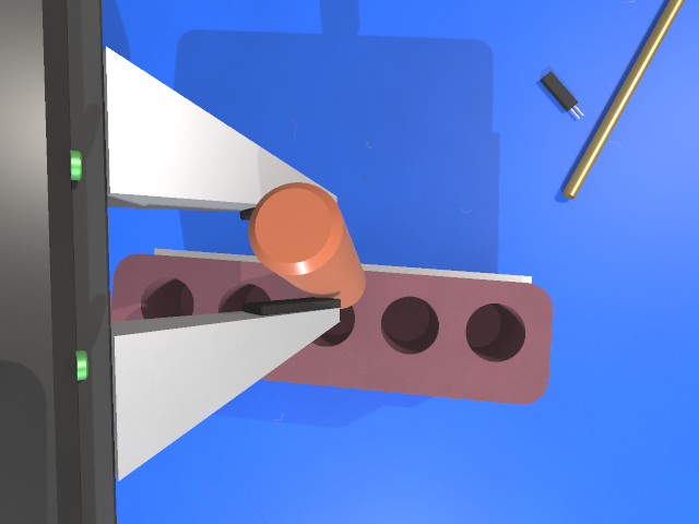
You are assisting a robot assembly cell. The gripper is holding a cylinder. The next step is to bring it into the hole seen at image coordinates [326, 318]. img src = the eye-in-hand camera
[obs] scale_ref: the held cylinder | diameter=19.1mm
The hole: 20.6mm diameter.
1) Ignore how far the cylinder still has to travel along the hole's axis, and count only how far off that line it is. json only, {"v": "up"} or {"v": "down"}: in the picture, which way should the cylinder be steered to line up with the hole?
{"v": "down"}
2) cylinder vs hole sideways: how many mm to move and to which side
4.9 mm, left
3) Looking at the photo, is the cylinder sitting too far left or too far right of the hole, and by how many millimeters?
Too far right, 4.9 mm
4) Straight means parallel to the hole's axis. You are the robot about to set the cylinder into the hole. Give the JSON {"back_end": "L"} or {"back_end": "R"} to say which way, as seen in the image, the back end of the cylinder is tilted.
{"back_end": "L"}
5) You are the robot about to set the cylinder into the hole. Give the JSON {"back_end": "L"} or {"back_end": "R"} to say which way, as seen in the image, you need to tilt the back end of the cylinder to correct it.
{"back_end": "R"}
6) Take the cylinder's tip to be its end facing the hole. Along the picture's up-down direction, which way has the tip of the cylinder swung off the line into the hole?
Downward
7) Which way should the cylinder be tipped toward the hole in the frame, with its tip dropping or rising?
rising
